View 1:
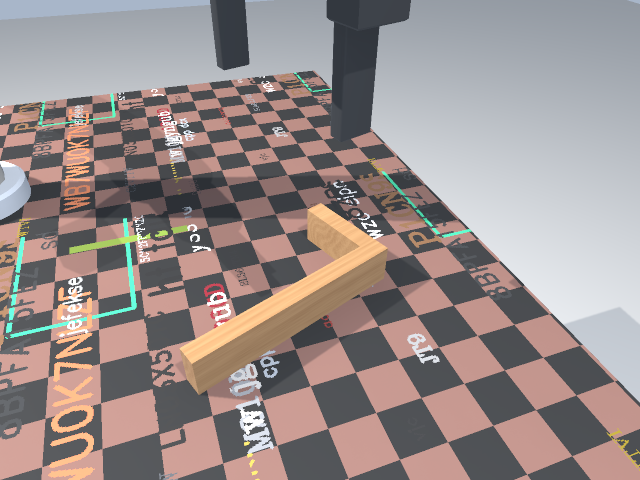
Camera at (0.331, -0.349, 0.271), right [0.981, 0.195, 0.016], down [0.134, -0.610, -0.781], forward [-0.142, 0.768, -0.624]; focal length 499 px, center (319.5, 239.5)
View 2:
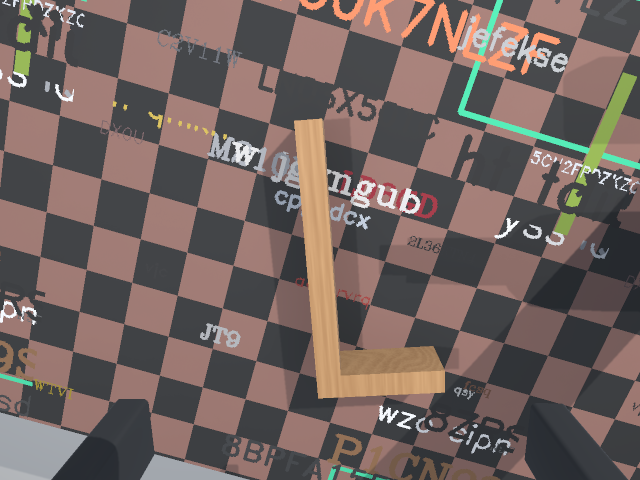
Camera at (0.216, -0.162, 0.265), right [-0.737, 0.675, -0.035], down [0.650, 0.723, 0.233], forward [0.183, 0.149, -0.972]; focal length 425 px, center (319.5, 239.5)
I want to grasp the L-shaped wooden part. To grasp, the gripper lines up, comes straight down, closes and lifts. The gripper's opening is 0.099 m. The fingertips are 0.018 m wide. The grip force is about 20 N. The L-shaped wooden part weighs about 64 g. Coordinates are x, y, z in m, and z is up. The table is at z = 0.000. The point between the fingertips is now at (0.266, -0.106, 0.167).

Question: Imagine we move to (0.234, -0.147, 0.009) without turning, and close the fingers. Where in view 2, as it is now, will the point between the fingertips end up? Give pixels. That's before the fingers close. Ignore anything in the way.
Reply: (329, 179)

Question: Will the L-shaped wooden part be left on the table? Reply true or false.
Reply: false

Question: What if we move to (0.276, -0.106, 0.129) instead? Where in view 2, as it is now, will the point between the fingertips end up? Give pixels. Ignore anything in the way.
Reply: (315, 374)

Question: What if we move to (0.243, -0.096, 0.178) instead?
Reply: (437, 432)

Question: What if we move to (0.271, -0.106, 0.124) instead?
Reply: (326, 359)
